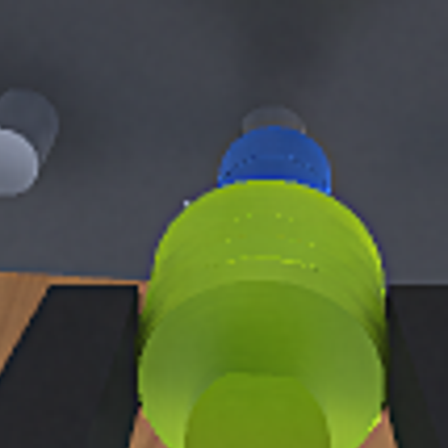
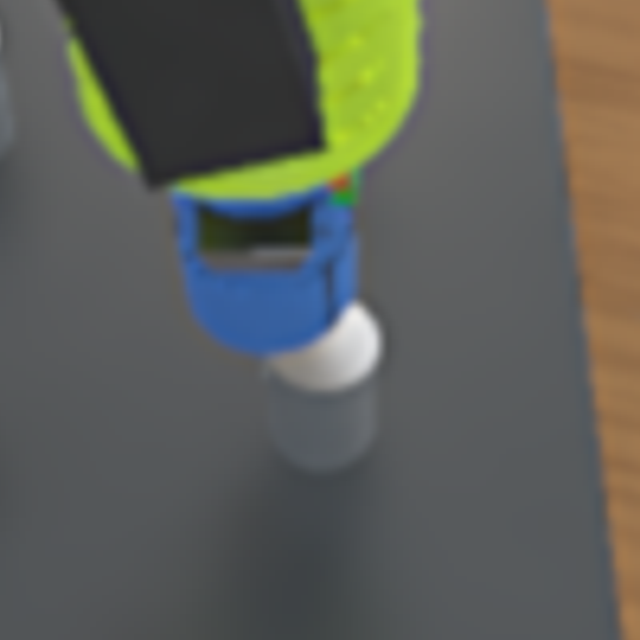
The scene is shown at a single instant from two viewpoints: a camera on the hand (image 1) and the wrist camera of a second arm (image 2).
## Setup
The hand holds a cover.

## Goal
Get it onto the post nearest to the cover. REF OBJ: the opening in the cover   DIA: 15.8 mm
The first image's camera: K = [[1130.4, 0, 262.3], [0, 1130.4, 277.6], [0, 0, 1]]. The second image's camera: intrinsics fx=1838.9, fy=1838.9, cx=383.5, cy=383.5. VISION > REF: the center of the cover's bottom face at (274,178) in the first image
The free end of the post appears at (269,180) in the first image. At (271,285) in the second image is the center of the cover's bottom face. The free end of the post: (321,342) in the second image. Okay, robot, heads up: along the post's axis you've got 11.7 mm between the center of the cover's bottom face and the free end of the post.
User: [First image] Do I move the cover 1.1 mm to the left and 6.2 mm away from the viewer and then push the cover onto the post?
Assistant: Not yet. Tilt the cover's rear end 2 deg away from the viewer, pivoting on its leading end. Then make that move, and slide it straight on.
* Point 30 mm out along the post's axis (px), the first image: (264,254)
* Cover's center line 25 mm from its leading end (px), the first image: (270,238)
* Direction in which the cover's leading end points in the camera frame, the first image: [0.04, -0.48, 0.88]
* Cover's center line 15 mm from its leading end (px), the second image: (264,212)
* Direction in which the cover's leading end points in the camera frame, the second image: [0.01, 0.52, 0.85]
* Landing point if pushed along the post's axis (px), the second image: (273,336)
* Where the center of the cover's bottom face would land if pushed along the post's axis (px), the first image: (276,152)
